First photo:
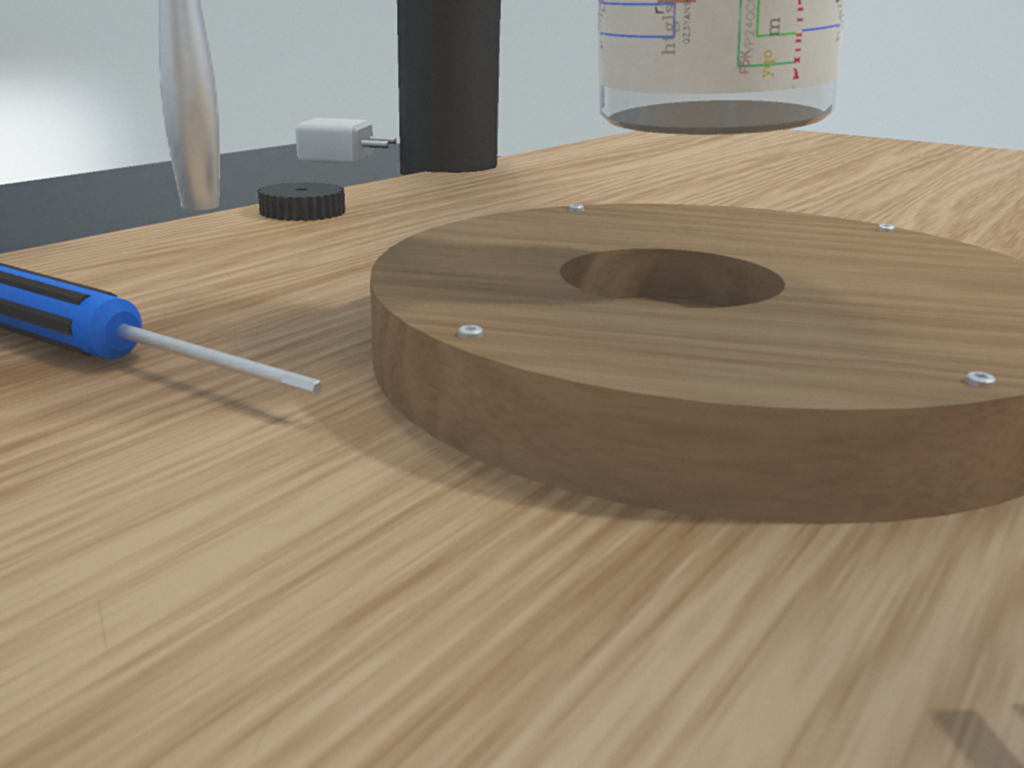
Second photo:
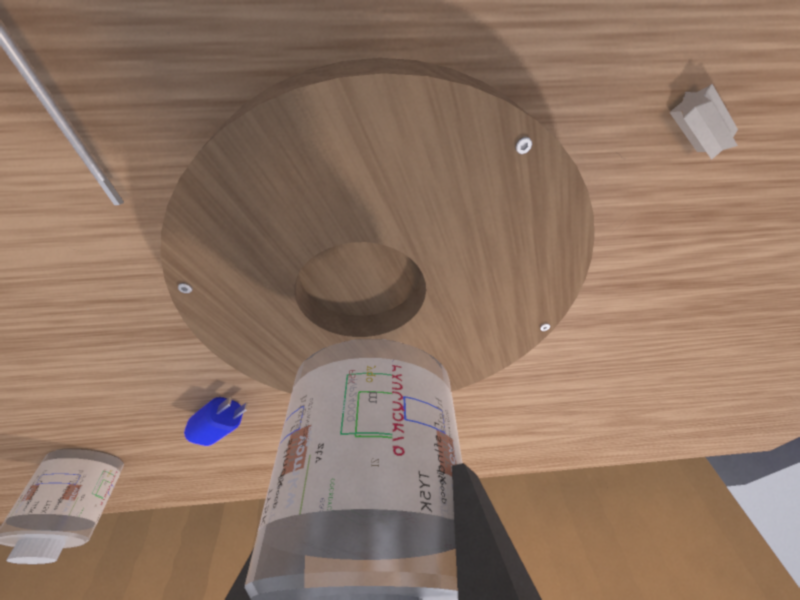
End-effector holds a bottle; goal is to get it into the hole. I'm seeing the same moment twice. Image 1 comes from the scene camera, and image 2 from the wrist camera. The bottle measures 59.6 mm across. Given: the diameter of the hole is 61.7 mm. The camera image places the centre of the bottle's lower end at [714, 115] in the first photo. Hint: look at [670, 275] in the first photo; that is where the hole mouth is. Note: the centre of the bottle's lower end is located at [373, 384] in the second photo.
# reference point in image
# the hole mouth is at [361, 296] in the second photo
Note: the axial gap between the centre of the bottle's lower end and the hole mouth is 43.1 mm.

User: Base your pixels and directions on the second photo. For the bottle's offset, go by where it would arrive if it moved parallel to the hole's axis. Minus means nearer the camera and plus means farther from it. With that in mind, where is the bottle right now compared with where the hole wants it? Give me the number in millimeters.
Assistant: +6.9 mm
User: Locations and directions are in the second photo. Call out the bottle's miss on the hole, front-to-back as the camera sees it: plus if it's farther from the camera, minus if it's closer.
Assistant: +6.9 mm
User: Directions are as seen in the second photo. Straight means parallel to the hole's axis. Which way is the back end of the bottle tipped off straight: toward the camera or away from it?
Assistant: The back end is tipped toward the camera.
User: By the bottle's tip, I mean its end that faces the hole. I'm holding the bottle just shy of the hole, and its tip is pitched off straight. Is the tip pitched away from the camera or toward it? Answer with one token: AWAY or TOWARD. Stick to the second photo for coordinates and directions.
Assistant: AWAY
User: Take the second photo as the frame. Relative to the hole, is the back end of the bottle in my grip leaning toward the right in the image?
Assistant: No
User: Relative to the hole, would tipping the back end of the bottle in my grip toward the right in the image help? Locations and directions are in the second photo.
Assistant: Yes
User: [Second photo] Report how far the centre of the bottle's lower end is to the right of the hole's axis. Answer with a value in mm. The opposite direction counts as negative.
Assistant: 3.7
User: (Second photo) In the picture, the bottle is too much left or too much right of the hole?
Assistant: Too much right
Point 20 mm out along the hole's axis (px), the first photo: [676, 203]
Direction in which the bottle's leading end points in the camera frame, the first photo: [0.05, 0.91, 0.41]
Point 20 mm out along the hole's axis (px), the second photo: [362, 328]
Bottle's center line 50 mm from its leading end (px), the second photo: [367, 536]
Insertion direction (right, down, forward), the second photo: [-0.08, -0.70, 0.71]
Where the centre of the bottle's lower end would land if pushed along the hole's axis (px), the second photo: [369, 306]
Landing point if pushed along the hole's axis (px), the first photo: [699, 276]
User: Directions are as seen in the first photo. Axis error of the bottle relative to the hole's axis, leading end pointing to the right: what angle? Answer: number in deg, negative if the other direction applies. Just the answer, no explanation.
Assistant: 3
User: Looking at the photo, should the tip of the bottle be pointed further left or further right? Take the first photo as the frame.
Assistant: It should be pointed further left.
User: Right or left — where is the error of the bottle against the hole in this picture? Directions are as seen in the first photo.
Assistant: Right
